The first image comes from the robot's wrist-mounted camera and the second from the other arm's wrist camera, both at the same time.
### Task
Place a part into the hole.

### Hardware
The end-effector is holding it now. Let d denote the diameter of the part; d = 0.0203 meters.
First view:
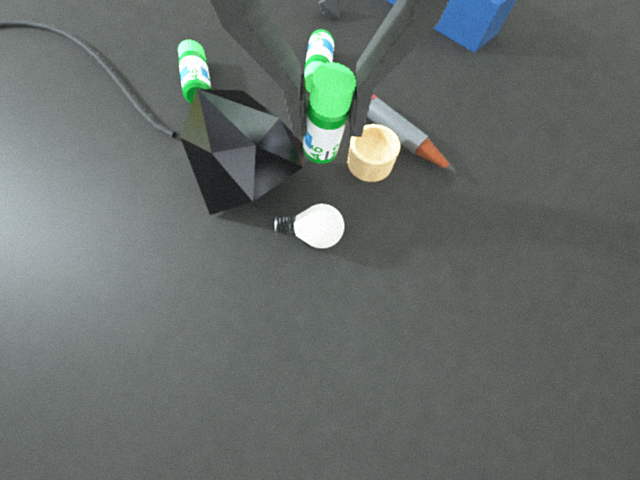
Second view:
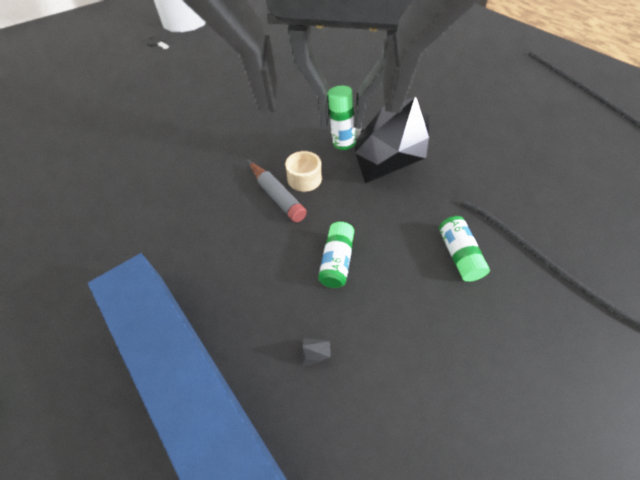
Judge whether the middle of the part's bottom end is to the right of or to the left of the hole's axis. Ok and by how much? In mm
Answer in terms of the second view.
right, 38 mm
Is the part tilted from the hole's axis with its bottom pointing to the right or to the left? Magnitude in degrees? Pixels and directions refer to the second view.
right, 6°
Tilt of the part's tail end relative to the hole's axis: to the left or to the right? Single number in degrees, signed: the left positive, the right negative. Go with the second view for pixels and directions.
6
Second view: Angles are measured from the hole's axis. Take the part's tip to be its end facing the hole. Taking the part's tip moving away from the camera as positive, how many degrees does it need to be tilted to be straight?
3°
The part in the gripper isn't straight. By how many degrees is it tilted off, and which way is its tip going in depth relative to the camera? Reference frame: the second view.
3°, tip toward the camera
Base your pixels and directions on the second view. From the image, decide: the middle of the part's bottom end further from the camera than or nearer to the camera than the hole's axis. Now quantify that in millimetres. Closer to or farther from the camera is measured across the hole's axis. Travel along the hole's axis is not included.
further, 11 mm
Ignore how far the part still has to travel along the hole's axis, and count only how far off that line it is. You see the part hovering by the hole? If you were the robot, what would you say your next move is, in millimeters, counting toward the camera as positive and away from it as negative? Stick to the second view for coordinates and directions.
+11 mm
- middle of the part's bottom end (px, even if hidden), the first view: (319, 150)
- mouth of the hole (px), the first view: (375, 143)
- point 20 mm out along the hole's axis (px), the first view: (382, 119)
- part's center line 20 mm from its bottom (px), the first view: (324, 127)
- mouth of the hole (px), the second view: (303, 162)
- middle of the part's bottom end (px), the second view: (344, 144)
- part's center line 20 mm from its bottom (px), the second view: (342, 124)
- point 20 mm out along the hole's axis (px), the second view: (301, 145)
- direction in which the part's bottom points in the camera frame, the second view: [0.13, 0.62, 0.78]
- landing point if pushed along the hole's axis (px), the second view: (344, 153)
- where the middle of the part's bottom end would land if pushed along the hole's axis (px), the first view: (319, 162)
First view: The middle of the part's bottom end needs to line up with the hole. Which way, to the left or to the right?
right
